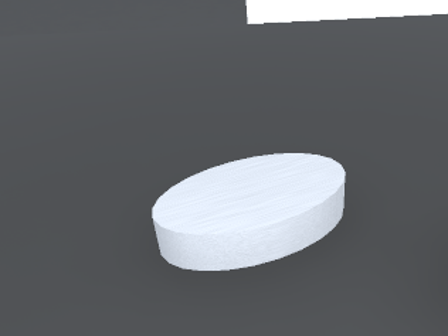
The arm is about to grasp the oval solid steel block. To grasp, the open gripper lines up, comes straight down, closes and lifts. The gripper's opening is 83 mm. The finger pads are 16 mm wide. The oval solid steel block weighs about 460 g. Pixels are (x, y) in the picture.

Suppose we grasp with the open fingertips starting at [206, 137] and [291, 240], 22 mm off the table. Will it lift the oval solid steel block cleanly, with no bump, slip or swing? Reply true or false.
false
